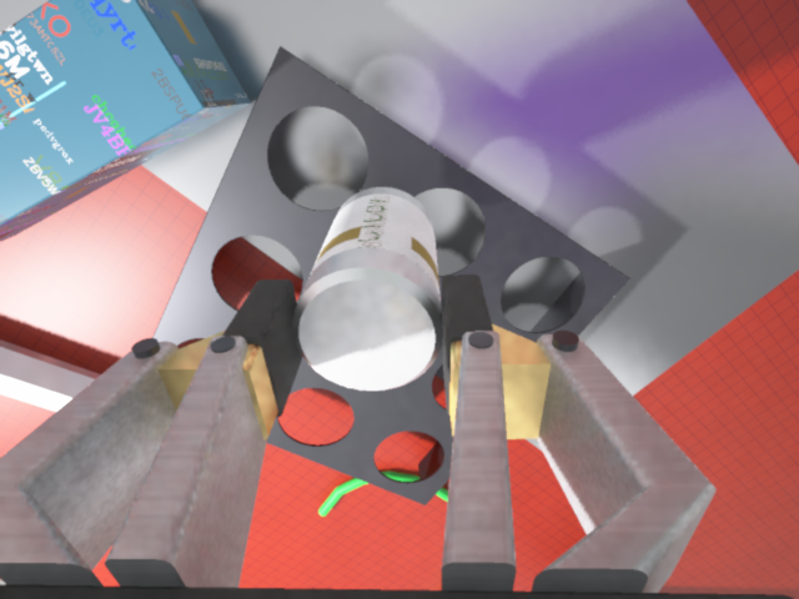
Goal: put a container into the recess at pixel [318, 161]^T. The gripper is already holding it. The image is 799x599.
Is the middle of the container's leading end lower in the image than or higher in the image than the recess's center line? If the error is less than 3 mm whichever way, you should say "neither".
Lower
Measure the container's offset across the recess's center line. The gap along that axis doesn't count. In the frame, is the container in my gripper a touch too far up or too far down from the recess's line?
down
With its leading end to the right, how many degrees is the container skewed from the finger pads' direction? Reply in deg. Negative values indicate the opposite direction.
0.0
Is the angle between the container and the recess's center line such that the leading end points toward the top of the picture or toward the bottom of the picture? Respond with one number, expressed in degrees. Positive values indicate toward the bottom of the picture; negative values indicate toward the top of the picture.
-5.4
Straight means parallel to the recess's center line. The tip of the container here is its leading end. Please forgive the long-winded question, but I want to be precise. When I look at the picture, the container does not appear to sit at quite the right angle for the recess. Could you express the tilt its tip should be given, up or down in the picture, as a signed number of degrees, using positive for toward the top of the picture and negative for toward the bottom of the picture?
-5.4°
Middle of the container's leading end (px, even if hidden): (383, 234)
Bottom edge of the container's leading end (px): (384, 274)
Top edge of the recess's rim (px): (313, 106)
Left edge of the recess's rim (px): (267, 162)
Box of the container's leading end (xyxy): [339, 191, 428, 274]
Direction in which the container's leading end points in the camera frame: [0.03, -0.52, 0.85]
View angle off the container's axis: 23.2°
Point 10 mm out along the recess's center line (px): (315, 165)
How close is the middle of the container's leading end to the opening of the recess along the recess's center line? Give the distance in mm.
Unclear when looking along the axis: about 27 to 47 mm. A side view would settle it.
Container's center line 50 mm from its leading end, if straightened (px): (386, 293)
